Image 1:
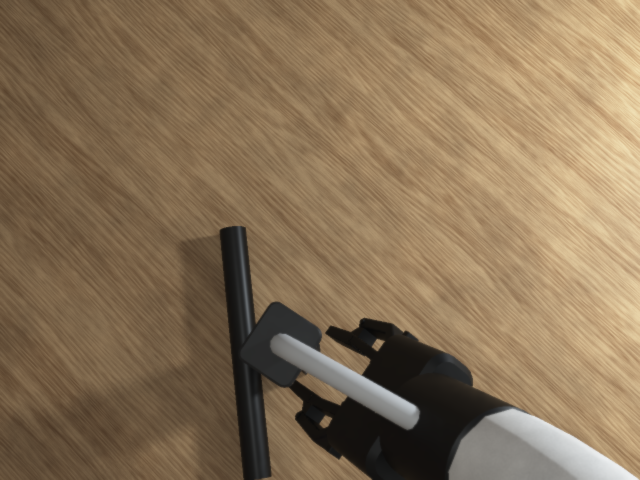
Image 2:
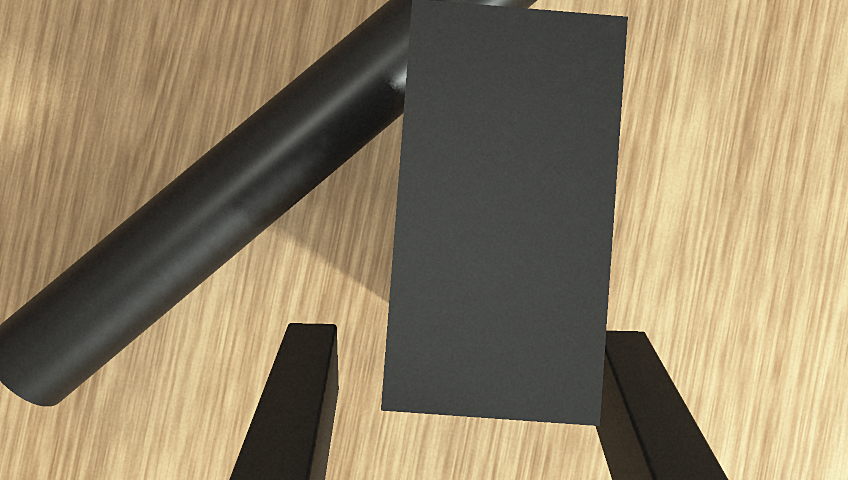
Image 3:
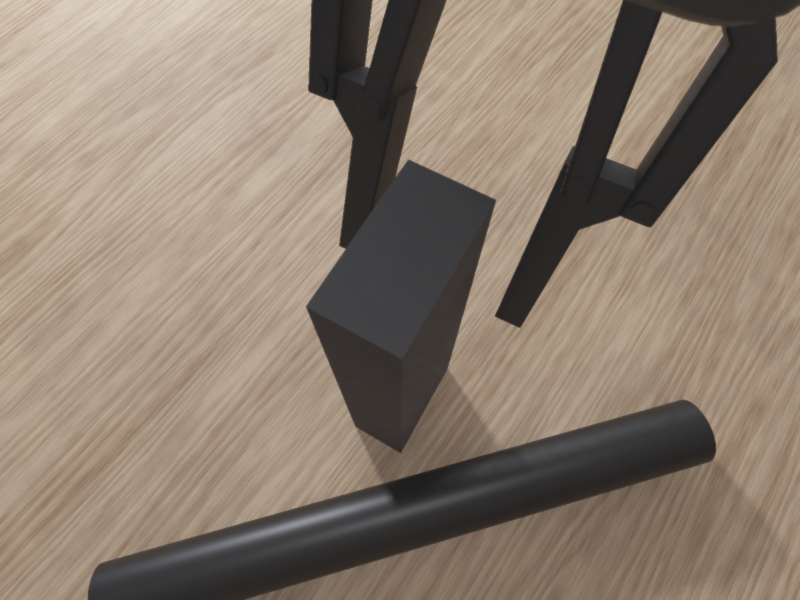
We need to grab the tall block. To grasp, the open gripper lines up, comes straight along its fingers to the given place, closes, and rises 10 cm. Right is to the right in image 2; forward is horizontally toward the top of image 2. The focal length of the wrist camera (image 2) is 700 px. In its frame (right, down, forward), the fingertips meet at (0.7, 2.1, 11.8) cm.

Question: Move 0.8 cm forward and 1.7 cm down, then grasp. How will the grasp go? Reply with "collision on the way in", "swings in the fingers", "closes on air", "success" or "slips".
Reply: success

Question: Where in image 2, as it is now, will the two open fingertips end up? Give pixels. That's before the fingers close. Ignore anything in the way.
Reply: (345, 305) and (567, 311)

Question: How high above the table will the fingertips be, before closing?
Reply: 5.6 cm

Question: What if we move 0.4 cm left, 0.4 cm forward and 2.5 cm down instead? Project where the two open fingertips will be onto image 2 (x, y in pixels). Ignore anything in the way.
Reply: (330, 320) and (539, 325)

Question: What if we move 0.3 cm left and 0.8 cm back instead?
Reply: (317, 405) and (572, 410)
